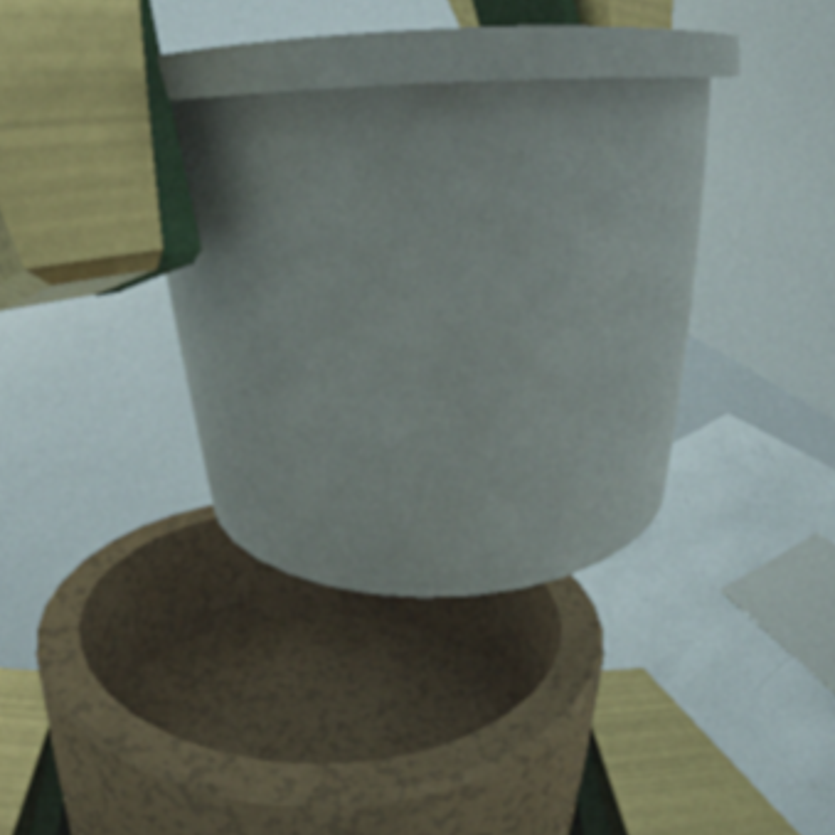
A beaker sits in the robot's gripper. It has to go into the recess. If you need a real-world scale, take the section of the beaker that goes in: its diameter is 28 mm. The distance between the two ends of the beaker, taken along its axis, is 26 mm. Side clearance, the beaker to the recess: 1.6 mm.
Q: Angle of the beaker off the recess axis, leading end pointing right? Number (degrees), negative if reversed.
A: +4
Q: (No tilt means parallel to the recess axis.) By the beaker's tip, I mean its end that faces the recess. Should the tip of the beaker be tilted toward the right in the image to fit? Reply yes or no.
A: no
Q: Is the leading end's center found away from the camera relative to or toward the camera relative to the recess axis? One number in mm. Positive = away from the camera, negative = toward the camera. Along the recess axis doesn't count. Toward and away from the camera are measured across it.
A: +1
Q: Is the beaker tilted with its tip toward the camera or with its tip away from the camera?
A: It's tilted 3° with its tip away from the camera.
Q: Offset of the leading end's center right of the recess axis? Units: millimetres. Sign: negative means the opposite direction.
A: +7
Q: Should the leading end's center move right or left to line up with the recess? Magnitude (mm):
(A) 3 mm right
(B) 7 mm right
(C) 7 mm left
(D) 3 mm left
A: C
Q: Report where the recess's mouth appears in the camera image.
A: [320, 606]
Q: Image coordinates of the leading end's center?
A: [438, 472]
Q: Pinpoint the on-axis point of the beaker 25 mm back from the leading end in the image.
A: [421, 55]
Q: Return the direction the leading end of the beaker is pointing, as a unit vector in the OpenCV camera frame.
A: [0.07, 0.95, 0.32]
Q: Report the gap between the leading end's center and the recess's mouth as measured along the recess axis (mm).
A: 9 mm
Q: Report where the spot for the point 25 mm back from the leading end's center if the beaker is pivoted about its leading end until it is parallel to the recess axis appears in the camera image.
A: [450, 56]
